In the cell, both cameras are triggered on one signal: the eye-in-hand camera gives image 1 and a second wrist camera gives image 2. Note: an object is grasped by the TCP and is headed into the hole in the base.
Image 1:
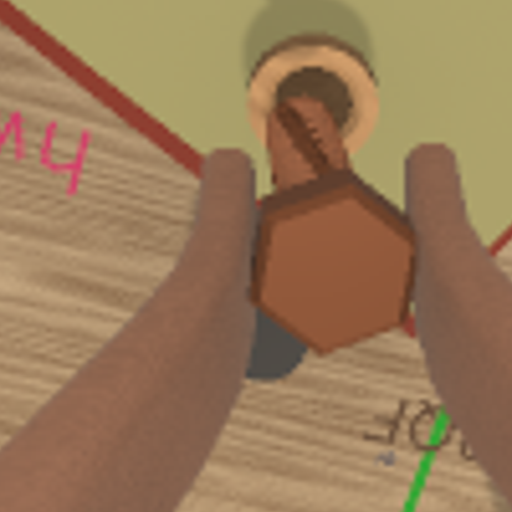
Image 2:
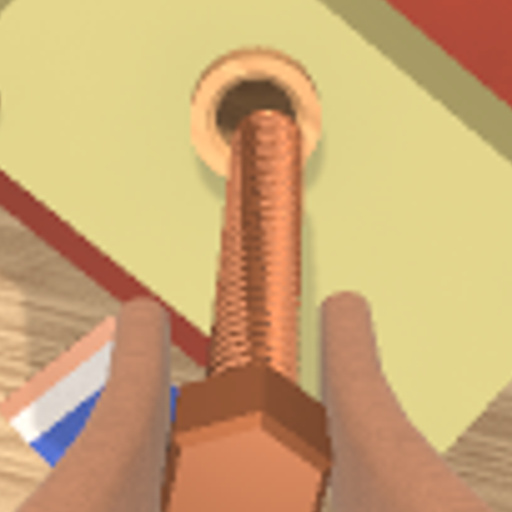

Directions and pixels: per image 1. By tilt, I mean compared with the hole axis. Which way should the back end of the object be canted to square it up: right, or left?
It should be canted left.

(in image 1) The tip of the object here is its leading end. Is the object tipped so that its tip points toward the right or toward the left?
Its tip points toward the left.

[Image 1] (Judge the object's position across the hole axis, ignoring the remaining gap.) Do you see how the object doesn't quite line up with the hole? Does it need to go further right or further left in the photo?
It needs to go further right.

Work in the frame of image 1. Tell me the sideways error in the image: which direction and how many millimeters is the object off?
Left, 2 mm

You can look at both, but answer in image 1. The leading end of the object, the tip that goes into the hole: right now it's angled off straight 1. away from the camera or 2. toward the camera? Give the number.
1

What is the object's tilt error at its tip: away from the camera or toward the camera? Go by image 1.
The tip is off by 11° away from the camera.
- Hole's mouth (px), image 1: (312, 106)
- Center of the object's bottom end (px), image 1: (301, 130)
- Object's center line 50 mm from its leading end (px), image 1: (324, 226)
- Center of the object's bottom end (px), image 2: (268, 140)
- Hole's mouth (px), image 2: (255, 120)
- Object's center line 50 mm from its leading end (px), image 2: (252, 376)
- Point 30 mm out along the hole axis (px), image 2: (259, 196)
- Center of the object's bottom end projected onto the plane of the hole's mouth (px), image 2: (266, 120)
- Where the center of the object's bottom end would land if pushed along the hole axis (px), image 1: (301, 106)

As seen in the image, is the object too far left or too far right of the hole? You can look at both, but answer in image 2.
Too far right

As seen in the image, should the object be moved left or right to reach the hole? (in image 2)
Left
